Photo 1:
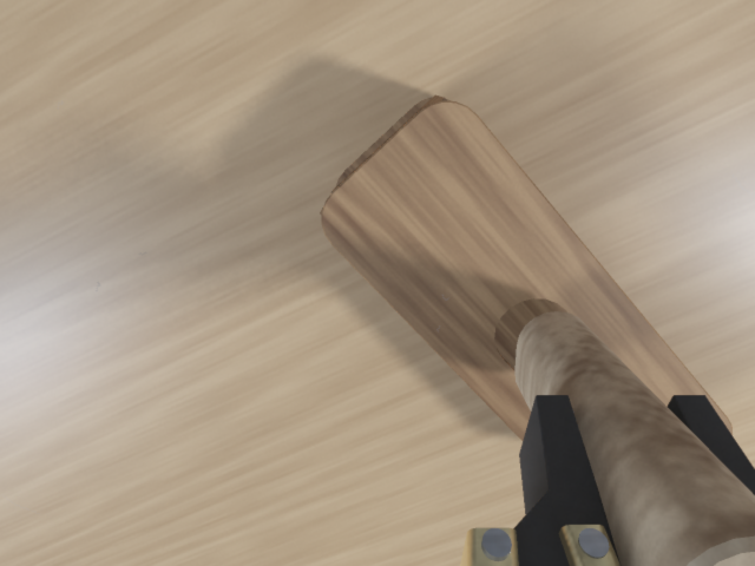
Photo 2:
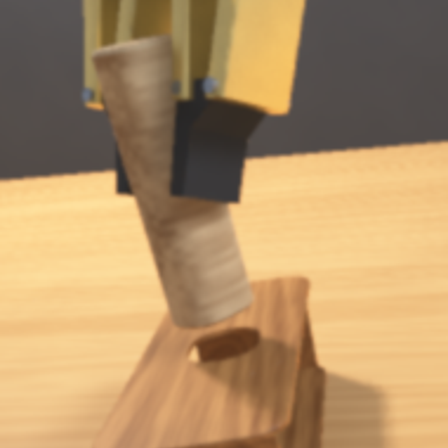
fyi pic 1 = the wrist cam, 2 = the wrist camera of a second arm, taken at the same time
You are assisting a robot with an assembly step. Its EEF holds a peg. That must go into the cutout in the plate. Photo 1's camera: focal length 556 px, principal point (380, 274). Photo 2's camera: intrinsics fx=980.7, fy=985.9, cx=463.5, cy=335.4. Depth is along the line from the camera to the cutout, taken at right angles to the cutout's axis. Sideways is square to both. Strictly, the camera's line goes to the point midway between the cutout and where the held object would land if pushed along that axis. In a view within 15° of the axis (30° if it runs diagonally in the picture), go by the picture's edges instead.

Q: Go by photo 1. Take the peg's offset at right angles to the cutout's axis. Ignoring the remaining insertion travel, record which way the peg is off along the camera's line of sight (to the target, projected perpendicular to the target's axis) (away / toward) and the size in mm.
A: Toward, 1.3 mm

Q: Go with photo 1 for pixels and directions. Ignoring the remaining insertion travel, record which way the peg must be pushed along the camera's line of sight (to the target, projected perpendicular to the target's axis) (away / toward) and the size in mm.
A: Away, 1.3 mm

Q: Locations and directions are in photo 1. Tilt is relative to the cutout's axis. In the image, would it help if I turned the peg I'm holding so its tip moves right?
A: Yes

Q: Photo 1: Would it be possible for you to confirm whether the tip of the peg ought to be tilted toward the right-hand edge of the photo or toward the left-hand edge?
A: It ought to be tilted toward the right-hand edge.

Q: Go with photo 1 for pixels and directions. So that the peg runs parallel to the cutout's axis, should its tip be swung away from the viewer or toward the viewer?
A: Toward

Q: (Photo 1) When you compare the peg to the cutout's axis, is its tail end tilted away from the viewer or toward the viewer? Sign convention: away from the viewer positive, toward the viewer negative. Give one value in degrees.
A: -2

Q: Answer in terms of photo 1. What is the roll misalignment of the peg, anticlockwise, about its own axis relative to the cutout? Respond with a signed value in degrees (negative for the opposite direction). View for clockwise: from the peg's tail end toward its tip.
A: -42
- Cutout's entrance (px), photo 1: (541, 343)
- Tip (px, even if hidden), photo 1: (551, 357)
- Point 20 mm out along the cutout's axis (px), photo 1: (560, 376)
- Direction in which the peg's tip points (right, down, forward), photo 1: [0.00, -0.27, 0.96]
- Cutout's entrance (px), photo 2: (224, 343)
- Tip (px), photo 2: (214, 313)
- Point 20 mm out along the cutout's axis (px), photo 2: (212, 287)
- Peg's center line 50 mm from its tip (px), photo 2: (172, 165)
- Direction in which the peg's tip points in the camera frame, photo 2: [0.17, 0.91, 0.38]
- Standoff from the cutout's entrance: 11.4 mm
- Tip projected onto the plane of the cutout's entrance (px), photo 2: (221, 345)
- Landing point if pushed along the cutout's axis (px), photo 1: (541, 339)

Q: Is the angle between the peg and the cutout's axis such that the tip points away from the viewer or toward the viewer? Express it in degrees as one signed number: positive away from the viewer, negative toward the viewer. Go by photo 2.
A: 1
